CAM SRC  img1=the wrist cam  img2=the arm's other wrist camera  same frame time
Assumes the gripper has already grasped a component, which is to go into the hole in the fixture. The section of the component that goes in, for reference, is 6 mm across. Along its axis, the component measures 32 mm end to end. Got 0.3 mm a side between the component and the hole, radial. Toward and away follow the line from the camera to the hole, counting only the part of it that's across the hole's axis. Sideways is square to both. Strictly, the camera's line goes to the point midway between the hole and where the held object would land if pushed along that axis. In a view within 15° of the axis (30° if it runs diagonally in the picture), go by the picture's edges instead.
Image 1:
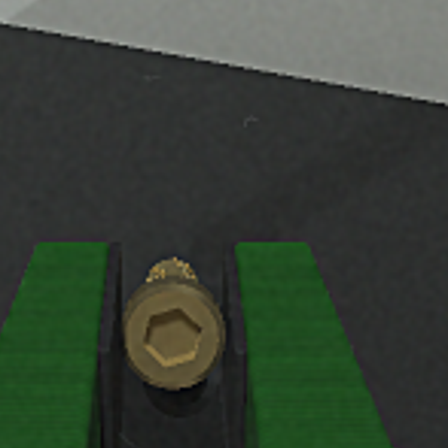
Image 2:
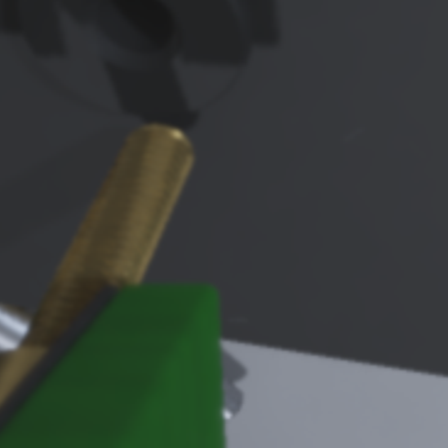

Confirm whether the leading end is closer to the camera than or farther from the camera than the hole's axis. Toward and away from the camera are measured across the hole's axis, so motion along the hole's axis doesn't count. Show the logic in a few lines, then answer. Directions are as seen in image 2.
Image 2: leading end at [160, 149], hole at [131, 28]
Image 1: leading end at [172, 283], hole at [180, 380]
Let g be the gap along the axis, d the offset away from image 2's camera, and s the offset to the right in image 2
s ≈ 7.3 mm
In image 2 it looks 7.7 mm out along the axis: 0.66 g + 0.75 d - 0.03 s = 7.7
In image 1 it looks -10.9 mm out along the axis: 0.23 g - 0.67 d - 0.71 s = -10.9
Solving: g = 1.7 mm, d = 9.1 mm
So: Farther

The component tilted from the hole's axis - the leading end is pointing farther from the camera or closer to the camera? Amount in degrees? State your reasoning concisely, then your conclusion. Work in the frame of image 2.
If it were straight, the component would be seen about 45° from end-on
It's seen about 44° from end-on
Its back end leans 45 - 44 = 1° closer to the camera, so its leading end points farther from the camera
So: 1 deg farther

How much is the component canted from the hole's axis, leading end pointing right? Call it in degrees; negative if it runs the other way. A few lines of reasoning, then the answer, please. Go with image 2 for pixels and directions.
Leading end at [160, 149]
10 mm back along its center line: [121, 230]
If it were straight, that would be at [115, 230]
The difference has a component of 4.6 px right
At about 12.7 px/mm, that's 4.6 / 12.7 = 0.4 mm
Its back end leans asin(0.4 / 10) = 2° that way, so its leading end points left
So: -2

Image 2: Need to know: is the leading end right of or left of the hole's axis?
Right
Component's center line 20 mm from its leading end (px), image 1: [172, 313]
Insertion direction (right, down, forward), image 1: [0.00, 0.01, 1.00]
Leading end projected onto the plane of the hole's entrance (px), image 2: [166, 137]
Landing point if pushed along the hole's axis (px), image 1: [171, 282]

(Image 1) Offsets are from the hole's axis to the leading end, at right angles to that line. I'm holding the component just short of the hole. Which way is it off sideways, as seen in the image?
Left.
